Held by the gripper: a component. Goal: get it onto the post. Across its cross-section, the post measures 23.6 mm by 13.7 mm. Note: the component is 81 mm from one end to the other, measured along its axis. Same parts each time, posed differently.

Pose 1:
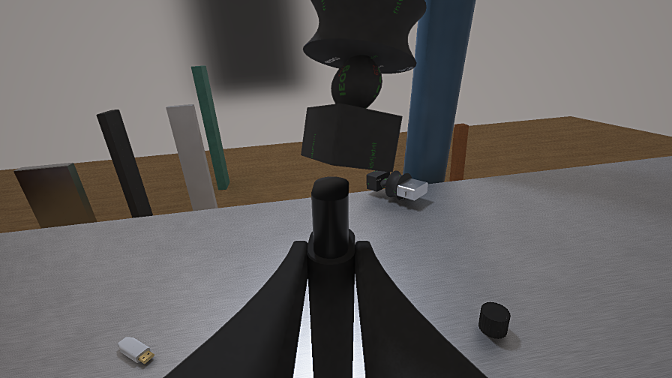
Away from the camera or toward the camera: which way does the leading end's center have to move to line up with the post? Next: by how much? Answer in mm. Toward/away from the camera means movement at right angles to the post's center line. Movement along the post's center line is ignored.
toward, 1.1 mm
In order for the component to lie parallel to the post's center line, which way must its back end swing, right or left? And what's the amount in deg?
left, 9°
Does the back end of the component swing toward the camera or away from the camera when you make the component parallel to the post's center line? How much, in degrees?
toward, 15°
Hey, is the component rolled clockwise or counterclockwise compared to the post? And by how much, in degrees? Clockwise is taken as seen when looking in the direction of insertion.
counterclockwise, 26°
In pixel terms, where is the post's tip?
(330, 187)

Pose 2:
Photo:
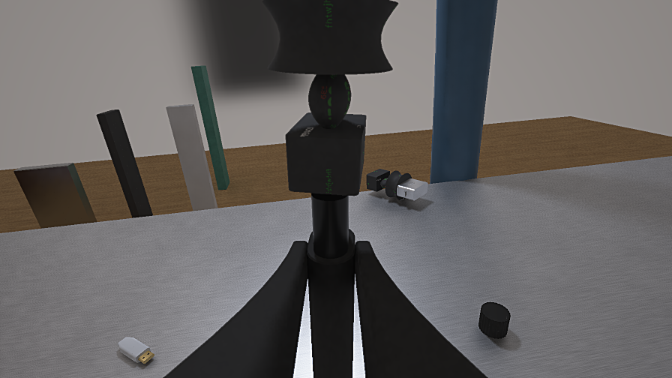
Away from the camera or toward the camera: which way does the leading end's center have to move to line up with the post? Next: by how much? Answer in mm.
away, 0.1 mm
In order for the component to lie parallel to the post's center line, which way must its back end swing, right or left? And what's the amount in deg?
left, 1°
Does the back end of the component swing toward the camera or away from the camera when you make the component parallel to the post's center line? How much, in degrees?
away, 3°
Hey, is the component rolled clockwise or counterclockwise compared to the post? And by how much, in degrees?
clockwise, 5°
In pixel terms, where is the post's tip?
(330, 187)

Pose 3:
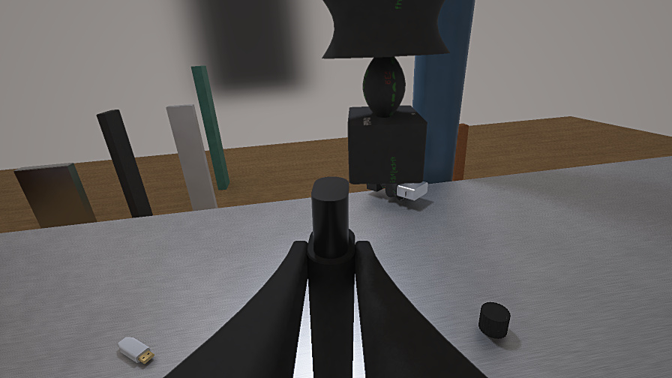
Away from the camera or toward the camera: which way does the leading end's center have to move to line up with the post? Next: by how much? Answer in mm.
away, 0.2 mm
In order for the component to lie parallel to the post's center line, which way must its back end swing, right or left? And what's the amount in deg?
right, 2°
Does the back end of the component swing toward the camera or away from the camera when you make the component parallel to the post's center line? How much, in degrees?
0°
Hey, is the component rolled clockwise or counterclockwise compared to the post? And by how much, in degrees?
0°
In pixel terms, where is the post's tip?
(330, 187)
